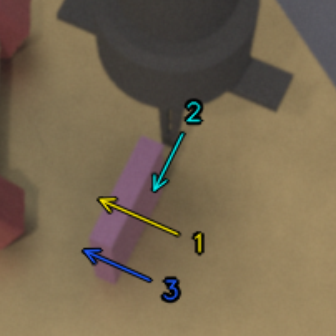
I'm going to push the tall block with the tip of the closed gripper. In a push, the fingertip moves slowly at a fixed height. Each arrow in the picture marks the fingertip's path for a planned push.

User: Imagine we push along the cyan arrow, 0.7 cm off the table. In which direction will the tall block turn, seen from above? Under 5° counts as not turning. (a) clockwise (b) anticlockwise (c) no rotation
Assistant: c
